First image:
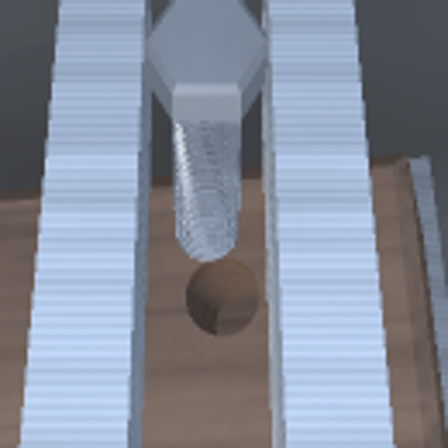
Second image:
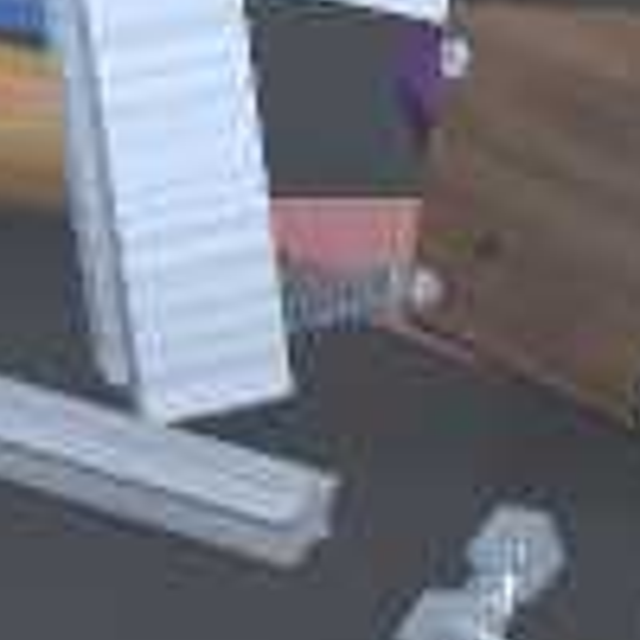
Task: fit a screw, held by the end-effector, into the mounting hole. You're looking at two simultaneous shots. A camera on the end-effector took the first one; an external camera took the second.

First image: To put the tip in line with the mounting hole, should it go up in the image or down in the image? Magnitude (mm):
Down, 2.8 mm

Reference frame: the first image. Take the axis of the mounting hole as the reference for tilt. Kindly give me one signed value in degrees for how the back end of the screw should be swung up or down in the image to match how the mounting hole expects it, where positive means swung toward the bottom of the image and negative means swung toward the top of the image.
+16°

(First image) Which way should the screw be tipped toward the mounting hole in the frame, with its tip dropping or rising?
rising

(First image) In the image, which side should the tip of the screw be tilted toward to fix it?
Right

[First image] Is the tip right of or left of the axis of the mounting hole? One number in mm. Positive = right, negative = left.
0.6
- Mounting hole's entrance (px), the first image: (222, 296)
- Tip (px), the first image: (206, 232)
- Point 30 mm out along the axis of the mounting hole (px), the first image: (151, 215)
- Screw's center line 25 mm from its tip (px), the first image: (206, 48)
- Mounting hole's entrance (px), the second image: (487, 265)
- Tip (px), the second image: (392, 288)
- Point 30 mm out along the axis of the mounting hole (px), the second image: (243, 261)
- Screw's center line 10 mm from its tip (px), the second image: (303, 307)
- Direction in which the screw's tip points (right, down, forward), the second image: [0.92, -0.23, 0.32]
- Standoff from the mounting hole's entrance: 11.2 mm
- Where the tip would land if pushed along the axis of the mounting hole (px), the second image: (480, 289)
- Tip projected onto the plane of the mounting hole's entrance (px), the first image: (228, 261)

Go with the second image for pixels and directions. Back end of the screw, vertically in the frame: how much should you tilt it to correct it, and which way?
13°, up
